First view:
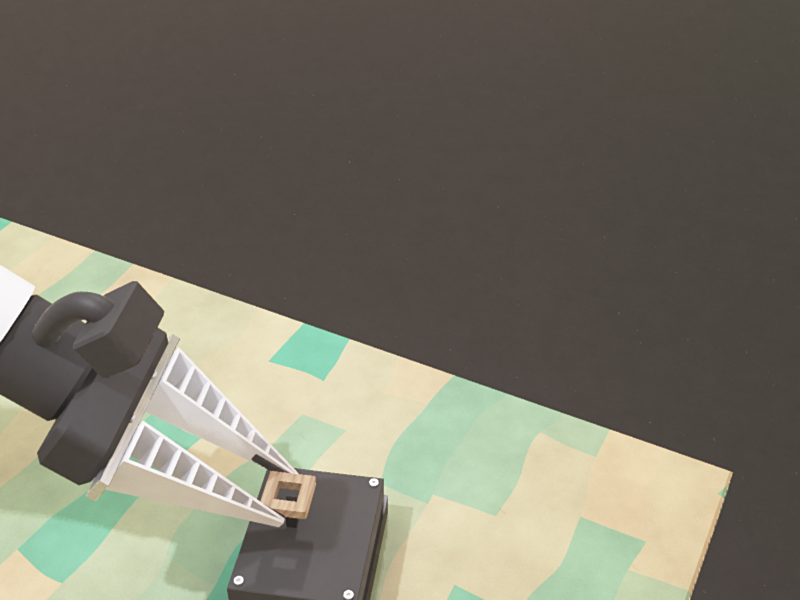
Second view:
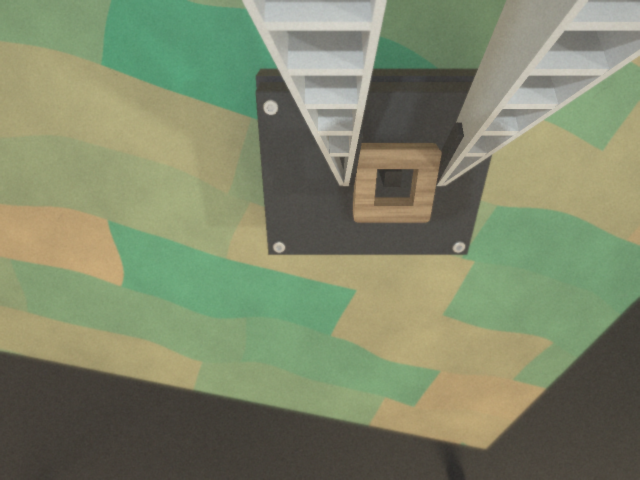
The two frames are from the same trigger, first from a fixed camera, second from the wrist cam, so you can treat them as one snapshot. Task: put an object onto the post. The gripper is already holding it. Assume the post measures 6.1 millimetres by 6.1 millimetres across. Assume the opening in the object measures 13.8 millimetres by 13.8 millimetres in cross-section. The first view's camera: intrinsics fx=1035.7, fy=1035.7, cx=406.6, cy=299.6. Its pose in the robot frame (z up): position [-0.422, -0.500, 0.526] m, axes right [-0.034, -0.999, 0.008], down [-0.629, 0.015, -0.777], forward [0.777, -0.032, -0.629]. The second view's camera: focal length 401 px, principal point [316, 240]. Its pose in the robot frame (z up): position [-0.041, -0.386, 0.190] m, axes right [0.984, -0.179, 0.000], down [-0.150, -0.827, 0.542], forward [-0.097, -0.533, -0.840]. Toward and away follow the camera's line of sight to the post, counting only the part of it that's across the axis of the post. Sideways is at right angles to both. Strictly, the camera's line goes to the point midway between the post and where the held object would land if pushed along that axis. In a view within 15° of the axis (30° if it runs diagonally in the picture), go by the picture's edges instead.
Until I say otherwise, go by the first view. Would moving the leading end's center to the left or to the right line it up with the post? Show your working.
Leading end at [288, 498], post at [290, 500]
Gap along the axis ≈ 2.5 mm
Pushed straight on, it lands at [288, 501]
Its miss has a component of 1.8 px to the left
Scale that way ≈ 1.74 px/mm
Offset = 1.8 / 1.74 = 1.0 mm
=> Right
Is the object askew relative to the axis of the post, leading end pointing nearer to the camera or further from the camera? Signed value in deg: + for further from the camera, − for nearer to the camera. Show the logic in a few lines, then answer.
If it were straight, the object would be seen about 41° from end-on
It's seen about 40° from end-on
Its back end leans 41 - 40 = 1° nearer to the camera, so its leading end points further from the camera
=> 1
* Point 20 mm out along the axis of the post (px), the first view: [288, 477]
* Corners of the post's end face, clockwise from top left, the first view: [286, 496], [296, 497], [294, 505], [284, 504]
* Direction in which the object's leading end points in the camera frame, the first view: [-0.01, 0.78, 0.63]
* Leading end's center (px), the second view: [392, 180]
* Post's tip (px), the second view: [393, 179]
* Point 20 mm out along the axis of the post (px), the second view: [403, 205]
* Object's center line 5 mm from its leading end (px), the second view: [394, 186]
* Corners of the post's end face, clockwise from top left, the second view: [385, 171], [402, 171], [400, 187], [383, 187]
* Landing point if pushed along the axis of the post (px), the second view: [391, 177]
